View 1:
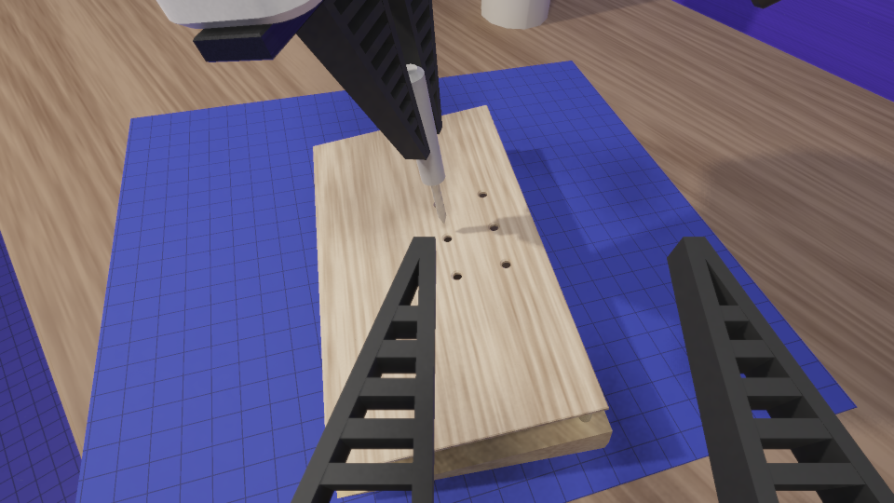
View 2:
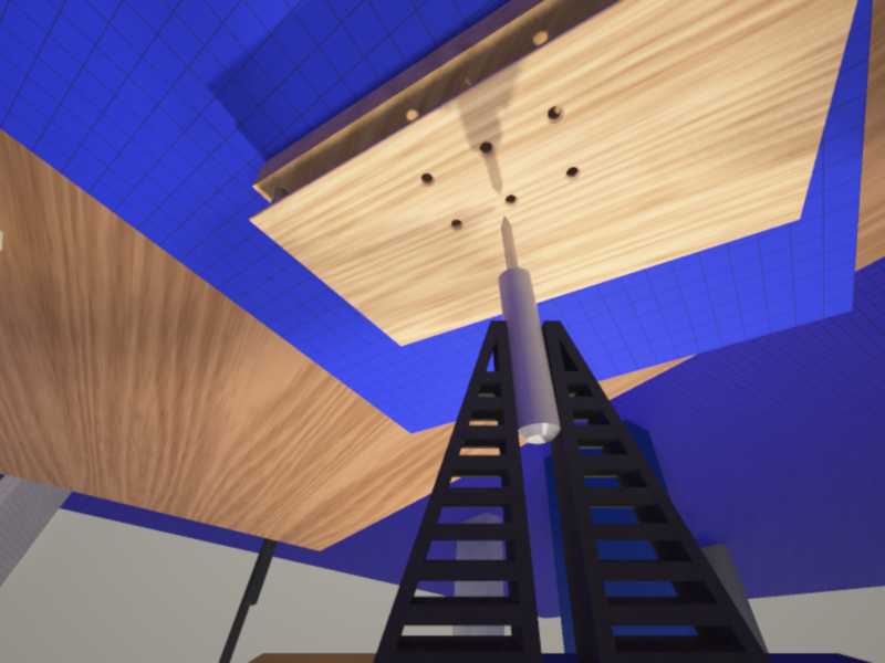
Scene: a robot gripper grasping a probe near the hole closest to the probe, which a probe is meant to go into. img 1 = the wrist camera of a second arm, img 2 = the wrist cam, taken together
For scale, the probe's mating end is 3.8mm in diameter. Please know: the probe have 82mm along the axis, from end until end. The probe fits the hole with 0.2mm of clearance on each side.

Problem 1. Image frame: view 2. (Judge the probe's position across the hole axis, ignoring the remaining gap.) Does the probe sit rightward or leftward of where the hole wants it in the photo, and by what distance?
Leftward, 3.1 mm

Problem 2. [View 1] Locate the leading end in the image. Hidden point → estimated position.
(444, 223)

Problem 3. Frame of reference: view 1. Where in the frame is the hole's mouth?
(447, 237)

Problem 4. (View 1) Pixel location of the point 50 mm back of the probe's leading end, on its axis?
(424, 141)

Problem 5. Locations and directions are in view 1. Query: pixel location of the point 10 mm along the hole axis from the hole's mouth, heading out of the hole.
(444, 223)

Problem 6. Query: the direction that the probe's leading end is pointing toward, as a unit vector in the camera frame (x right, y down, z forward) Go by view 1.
[0.15, 0.60, 0.79]

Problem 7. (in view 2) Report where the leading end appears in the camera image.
(504, 216)

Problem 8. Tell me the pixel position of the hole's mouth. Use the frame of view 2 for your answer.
(510, 200)

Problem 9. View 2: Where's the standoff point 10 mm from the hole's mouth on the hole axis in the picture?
(513, 218)

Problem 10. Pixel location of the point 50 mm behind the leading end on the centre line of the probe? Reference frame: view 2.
(522, 330)

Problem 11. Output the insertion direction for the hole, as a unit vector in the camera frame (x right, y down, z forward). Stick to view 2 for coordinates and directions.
[-0.01, -0.82, 0.57]

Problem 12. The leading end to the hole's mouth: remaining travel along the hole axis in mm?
6.6 mm

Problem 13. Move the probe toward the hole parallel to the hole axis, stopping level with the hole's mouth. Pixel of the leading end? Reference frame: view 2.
(502, 204)

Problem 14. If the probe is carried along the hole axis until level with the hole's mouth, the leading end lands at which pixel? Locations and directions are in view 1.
(446, 232)
